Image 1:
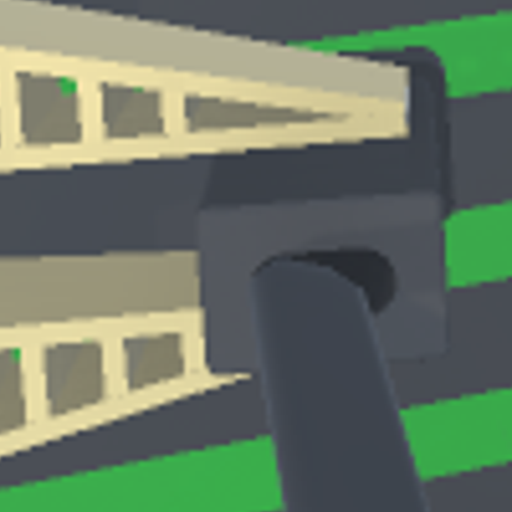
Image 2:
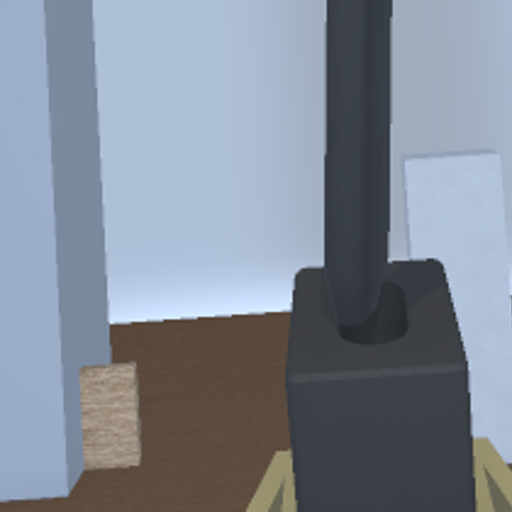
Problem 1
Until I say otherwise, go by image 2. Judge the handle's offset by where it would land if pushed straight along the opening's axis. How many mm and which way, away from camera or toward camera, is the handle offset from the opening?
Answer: 2 mm toward the camera.
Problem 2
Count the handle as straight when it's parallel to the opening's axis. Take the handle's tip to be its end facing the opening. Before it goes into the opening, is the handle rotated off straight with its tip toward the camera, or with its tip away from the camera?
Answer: It's rotated with its tip toward the camera.
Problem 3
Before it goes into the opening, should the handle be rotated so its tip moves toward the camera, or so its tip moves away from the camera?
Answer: It should be rotated so its tip moves away from the camera.
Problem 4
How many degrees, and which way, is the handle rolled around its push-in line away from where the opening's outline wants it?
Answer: 19° clockwise.
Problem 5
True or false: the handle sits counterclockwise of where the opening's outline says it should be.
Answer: False.
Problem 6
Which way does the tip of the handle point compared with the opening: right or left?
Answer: Left
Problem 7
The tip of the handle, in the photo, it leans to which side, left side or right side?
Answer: left
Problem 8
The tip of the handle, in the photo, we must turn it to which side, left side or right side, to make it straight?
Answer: right
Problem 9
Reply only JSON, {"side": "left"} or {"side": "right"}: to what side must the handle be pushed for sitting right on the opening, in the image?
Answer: {"side": "right"}
